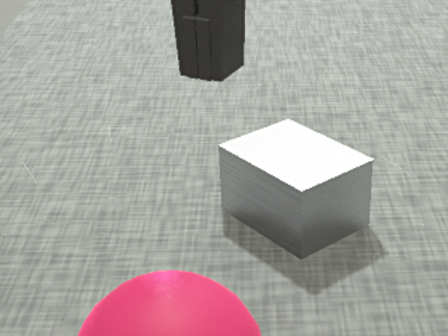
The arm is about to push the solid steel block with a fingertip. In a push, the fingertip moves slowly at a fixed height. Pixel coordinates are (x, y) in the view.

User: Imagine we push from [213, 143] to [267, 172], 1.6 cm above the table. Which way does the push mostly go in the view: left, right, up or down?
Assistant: right

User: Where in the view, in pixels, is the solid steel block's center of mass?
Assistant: [294, 185]

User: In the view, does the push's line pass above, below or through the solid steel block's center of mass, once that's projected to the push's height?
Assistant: Through it

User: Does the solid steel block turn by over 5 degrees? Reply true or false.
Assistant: false
